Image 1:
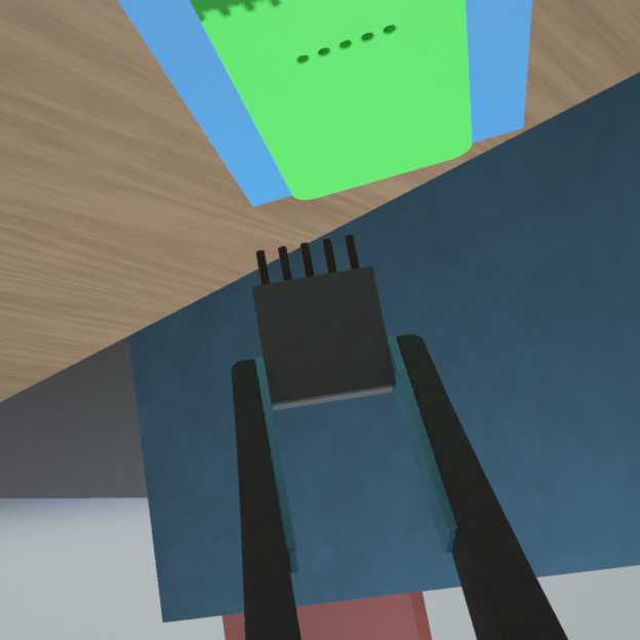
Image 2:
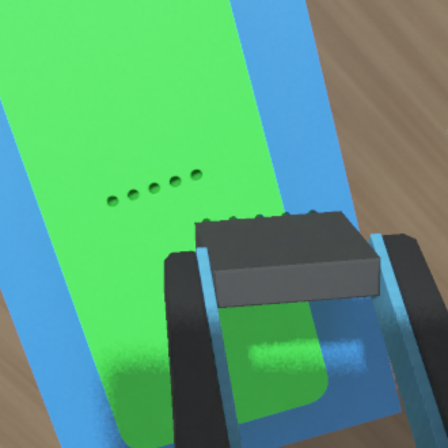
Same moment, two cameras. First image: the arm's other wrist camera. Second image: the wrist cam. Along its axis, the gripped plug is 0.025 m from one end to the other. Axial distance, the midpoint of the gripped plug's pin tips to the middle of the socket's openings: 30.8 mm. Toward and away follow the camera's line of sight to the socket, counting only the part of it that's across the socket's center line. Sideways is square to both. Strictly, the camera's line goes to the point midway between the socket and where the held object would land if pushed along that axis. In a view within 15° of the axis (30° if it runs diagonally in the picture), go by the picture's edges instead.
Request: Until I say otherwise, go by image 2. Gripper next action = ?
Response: Swing the gripped plug's tail end 2 degrees further from the camera, pivoting on its tip. Twist it 14 degrees anticlockwise, as seen from its tail end. Move the gripped plug 12 mm to the left and 1 mm further from the camera. Then slide it straight in.
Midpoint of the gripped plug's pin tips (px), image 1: [304, 244]
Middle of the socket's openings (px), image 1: [345, 45]
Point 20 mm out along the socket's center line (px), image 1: [368, 155]
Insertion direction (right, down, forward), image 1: [-0.13, -0.96, 0.26]
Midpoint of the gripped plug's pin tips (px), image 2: [259, 218]
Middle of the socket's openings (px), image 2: [154, 188]
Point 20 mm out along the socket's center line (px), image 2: [165, 230]
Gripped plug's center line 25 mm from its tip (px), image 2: [296, 283]
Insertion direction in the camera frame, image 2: [-0.02, -0.40, 0.92]
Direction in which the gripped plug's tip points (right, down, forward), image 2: [-0.01, -0.36, 0.93]
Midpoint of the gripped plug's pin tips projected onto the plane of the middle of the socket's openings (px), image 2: [226, 155]
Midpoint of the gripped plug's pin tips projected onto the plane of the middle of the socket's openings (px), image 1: [273, 76]

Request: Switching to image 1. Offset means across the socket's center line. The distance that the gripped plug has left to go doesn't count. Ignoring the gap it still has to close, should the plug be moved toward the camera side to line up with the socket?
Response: Yes
